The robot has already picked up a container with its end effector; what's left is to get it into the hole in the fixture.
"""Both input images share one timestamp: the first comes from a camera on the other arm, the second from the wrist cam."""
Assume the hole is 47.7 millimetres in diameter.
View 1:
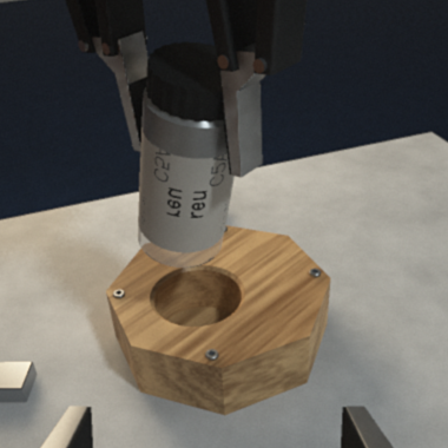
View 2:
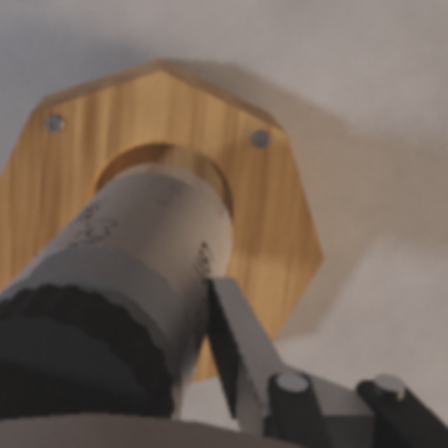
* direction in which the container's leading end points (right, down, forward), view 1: [-0.13, 0.69, 0.71]
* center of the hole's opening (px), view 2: x=158, y=210
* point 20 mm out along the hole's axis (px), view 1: x=194, y=264
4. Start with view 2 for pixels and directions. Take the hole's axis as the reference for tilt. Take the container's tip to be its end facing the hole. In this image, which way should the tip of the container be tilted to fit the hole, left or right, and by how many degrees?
Left, 13 degrees
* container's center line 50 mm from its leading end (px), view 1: x=189, y=155
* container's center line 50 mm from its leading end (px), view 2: x=113, y=310
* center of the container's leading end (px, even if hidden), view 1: x=179, y=240
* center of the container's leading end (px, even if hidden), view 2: x=161, y=229
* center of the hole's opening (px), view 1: x=197, y=293
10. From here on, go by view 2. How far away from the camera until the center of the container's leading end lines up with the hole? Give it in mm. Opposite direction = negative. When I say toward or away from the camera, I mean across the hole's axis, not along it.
8
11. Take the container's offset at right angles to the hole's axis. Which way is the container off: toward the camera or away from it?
Toward the camera, 8 mm.
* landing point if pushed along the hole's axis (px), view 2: x=159, y=187
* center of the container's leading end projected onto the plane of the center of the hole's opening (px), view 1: x=186, y=302
